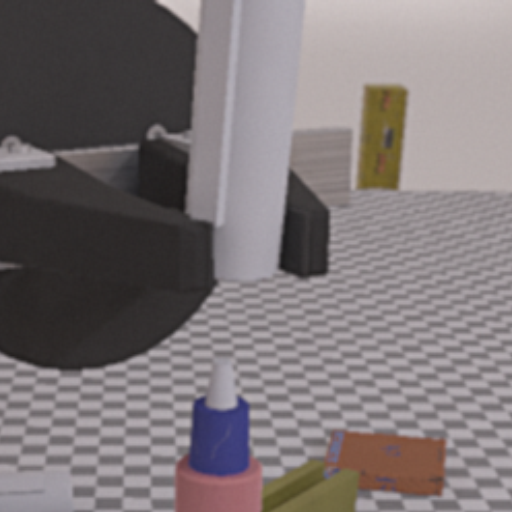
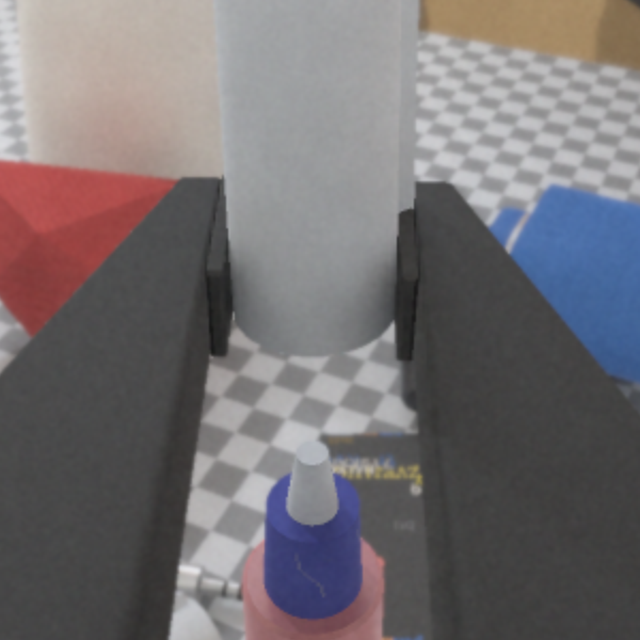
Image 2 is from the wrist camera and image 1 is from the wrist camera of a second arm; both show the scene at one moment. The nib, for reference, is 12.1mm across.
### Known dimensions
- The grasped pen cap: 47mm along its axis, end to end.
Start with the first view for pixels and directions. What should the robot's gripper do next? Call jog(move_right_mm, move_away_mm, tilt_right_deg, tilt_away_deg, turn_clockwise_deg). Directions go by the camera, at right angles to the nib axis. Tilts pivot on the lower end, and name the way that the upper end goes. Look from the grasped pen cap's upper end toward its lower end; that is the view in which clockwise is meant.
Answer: jog(-0.8, 2.2, -3, 3, 0)
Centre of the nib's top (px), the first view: [222, 361]
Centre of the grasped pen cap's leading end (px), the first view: [230, 266]
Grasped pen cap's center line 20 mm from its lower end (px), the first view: [240, 151]
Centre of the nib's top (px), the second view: [312, 452]
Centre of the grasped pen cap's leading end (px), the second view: [314, 309]
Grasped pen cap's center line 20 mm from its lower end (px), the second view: [310, 137]
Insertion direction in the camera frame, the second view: [0.00, 0.86, 0.50]
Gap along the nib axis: 18.4 mm
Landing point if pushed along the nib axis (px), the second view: [315, 437]
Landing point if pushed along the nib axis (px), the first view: [226, 365]
